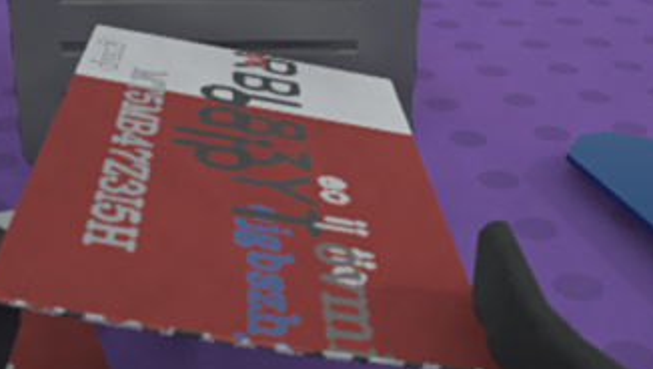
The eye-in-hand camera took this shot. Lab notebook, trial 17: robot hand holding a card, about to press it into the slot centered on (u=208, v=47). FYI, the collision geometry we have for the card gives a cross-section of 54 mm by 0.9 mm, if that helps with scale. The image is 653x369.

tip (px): (244, 54)
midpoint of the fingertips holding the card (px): (245, 271)
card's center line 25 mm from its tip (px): (245, 108)
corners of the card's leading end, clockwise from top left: (104, 25), (382, 78), (381, 82), (104, 30)
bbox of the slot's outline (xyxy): [65, 42, 353, 53]
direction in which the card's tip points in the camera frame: [-0.07, -0.37, 0.93]
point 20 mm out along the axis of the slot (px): (204, 87)
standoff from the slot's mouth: 5.1 mm
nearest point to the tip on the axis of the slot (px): (207, 57)
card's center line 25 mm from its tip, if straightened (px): (245, 108)
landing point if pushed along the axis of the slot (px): (244, 45)
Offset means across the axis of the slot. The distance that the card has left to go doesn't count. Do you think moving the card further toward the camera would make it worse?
Yes
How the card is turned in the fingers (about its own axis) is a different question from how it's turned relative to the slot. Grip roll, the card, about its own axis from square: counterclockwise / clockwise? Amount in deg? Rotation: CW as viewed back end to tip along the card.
clockwise, 12°
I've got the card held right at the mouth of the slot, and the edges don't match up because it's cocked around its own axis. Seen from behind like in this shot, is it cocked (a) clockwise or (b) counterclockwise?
a
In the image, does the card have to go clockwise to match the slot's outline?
No.
